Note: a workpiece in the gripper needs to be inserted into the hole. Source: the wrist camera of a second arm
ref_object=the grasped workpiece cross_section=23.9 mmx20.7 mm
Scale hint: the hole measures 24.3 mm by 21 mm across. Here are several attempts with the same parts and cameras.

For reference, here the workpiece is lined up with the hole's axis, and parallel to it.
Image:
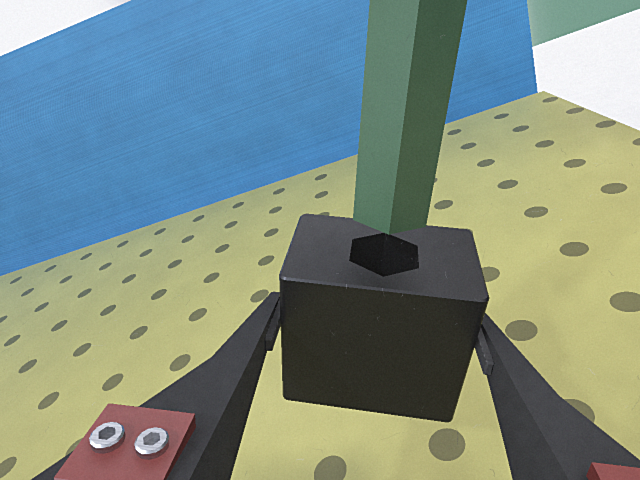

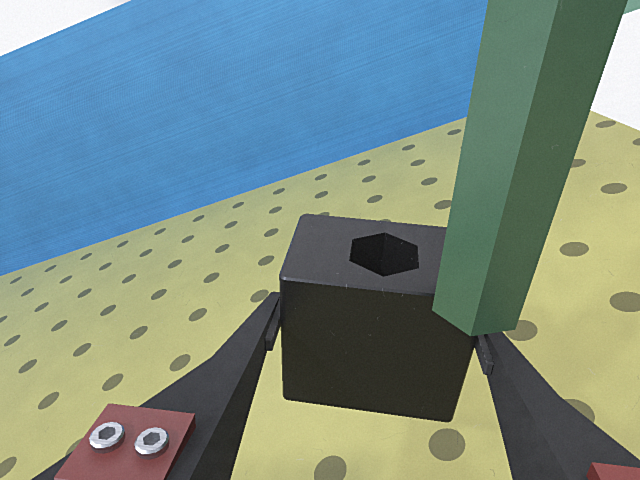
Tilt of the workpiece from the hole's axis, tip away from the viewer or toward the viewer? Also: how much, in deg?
Away, 3°

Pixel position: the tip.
[474, 304]

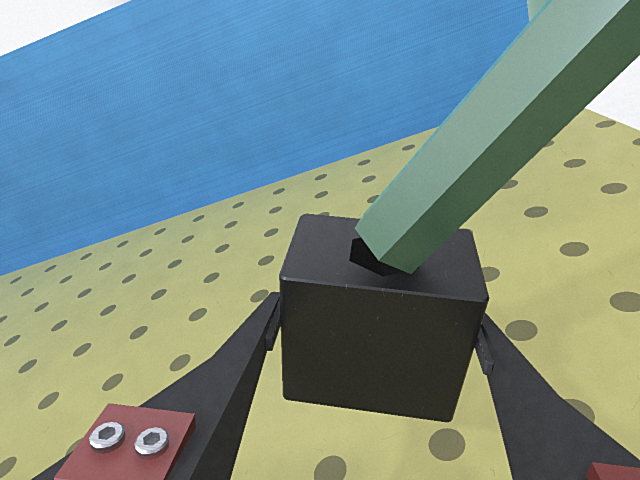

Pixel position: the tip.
[386, 242]

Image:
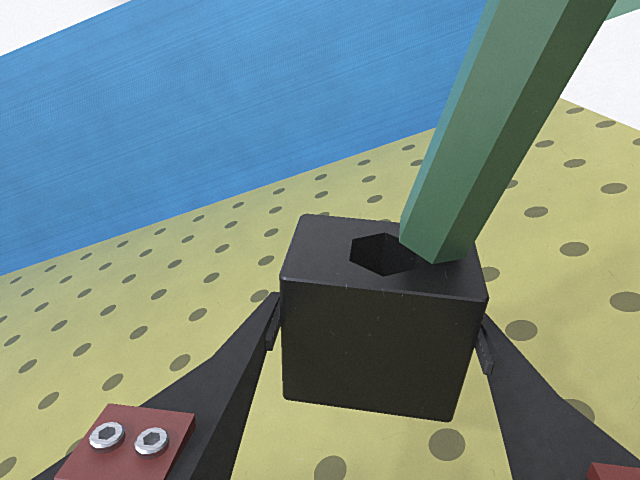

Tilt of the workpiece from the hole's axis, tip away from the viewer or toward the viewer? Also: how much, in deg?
Away, 9°

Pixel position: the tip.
[431, 236]

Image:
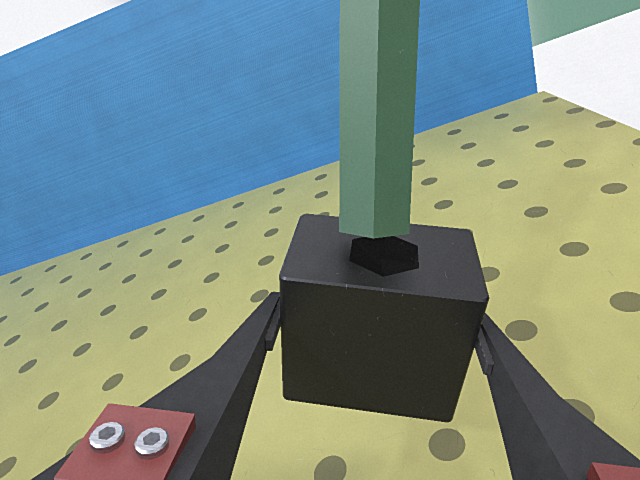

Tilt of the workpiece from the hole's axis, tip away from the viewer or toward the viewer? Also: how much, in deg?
Toward, 17°

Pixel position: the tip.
[374, 228]

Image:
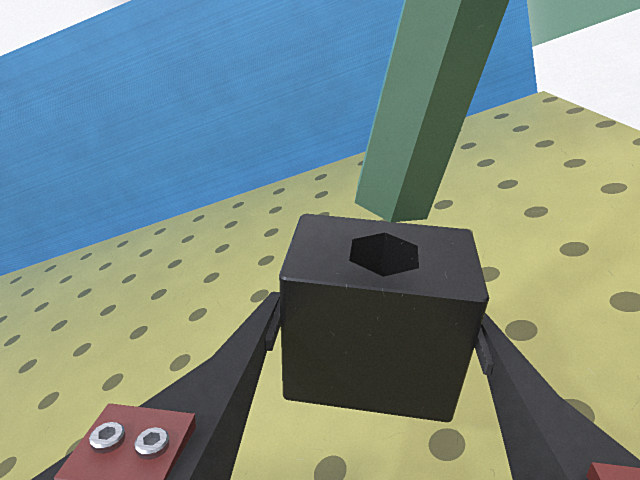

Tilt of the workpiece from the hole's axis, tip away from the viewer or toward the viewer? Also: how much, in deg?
Away, 1°

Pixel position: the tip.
[391, 200]

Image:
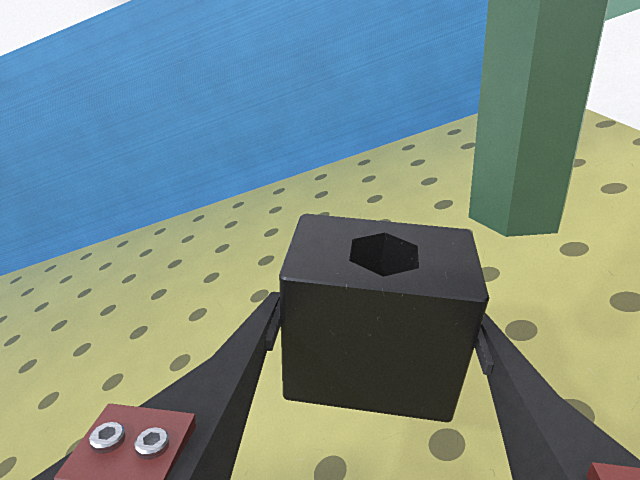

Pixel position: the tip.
[515, 213]

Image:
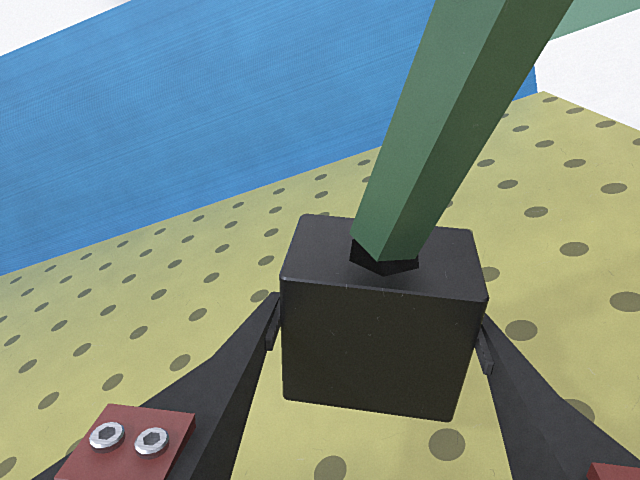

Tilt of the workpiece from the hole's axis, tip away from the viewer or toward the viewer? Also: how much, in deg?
Away, 18°

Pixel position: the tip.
[386, 231]
